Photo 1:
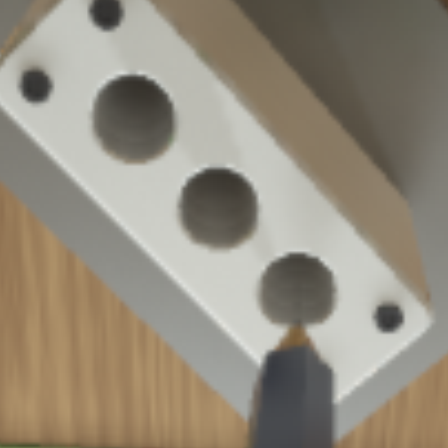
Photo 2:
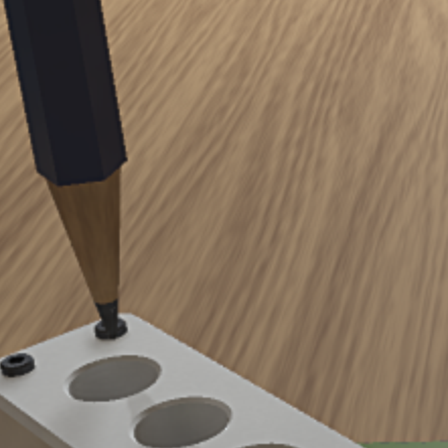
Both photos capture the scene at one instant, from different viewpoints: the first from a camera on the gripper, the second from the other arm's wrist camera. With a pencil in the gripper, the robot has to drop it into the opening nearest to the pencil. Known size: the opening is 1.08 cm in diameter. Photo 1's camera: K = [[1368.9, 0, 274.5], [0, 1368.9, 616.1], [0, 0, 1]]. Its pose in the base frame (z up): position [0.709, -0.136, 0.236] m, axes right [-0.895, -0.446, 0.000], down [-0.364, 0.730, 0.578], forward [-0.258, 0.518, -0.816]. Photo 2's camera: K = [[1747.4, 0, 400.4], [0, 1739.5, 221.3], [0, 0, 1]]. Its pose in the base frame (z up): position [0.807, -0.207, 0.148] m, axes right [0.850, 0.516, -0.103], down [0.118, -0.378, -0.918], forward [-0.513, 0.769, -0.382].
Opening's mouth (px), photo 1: (297, 291)
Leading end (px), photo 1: (297, 323)
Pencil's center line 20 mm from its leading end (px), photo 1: (294, 373)
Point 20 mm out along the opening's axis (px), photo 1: (299, 352)
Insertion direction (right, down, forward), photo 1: [0.00, -0.58, 0.82]
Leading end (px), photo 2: (113, 337)
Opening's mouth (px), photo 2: (112, 378)
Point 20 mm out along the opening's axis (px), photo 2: (83, 224)
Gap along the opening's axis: 3.8 mm
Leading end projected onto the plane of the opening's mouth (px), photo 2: (118, 365)
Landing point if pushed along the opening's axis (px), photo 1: (297, 312)
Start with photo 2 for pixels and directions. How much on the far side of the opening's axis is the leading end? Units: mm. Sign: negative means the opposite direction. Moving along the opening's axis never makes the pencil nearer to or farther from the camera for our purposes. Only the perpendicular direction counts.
3.0
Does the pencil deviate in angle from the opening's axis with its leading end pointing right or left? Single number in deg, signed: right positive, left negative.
0
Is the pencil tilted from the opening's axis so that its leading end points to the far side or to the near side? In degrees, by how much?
6° to the far side
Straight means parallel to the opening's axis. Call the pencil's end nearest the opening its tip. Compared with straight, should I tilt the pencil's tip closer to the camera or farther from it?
Closer to the camera.
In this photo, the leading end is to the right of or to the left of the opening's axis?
Right
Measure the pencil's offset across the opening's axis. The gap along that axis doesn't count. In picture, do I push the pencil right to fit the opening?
No
